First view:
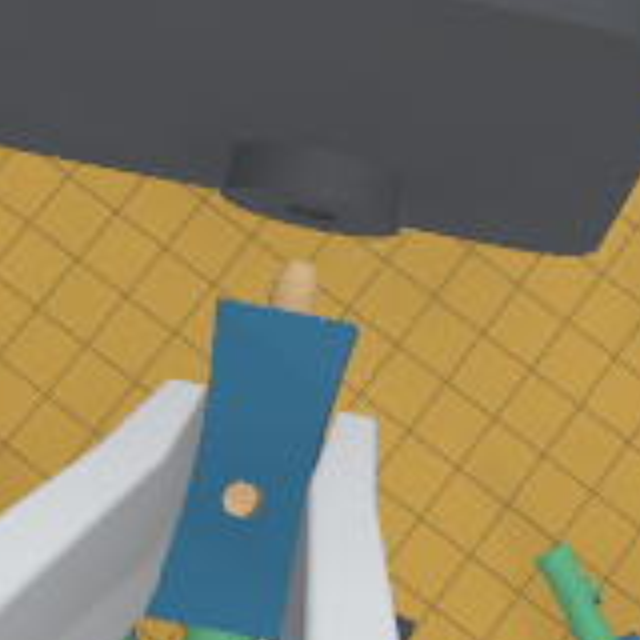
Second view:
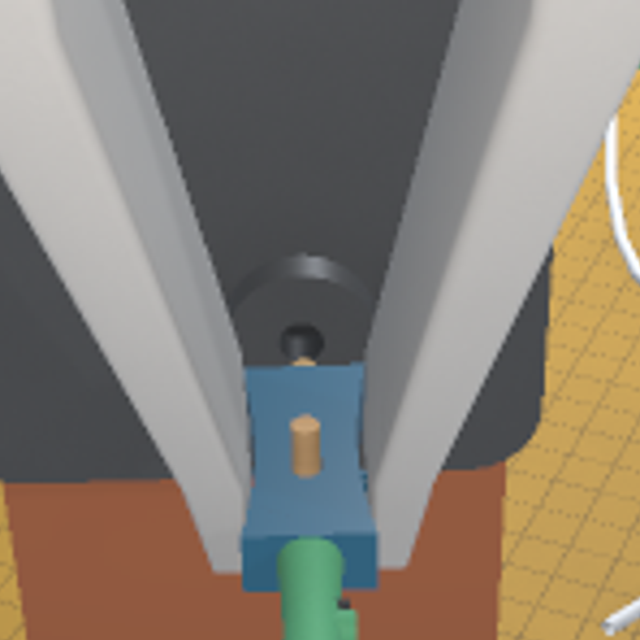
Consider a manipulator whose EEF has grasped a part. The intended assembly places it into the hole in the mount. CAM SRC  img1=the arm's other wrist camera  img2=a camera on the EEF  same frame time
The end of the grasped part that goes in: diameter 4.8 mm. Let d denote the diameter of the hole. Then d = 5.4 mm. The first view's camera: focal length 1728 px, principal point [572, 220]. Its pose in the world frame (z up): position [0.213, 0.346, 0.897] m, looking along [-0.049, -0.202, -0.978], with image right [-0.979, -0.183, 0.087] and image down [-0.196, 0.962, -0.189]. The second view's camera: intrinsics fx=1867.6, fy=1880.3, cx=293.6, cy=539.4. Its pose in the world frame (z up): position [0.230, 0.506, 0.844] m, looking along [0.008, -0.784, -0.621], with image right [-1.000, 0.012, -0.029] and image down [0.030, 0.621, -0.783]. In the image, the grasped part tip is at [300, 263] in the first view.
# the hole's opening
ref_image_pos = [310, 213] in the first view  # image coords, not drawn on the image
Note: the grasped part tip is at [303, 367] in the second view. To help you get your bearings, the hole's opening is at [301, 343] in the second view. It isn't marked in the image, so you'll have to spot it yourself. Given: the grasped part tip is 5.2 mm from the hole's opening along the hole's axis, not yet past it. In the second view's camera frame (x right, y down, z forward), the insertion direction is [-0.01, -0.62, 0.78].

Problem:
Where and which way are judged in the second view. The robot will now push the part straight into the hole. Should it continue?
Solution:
Yes. It's lined up and straight, so slide it straight in.
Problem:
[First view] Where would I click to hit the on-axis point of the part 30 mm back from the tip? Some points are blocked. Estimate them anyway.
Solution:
[235, 561]
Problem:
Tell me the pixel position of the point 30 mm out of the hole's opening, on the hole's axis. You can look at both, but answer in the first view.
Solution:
[245, 507]
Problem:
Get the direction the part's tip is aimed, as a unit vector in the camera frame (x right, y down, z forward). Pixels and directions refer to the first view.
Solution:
[0.18, -0.96, 0.20]
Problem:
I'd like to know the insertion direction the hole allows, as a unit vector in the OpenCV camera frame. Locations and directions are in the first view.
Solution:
[0.18, -0.96, 0.20]
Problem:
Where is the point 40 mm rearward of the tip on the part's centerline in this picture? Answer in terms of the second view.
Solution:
[310, 584]
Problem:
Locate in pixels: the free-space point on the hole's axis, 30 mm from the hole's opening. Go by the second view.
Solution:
[305, 493]
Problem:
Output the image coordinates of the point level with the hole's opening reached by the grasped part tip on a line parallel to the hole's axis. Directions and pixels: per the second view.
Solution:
[302, 343]
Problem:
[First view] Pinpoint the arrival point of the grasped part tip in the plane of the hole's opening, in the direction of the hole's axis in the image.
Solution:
[311, 214]
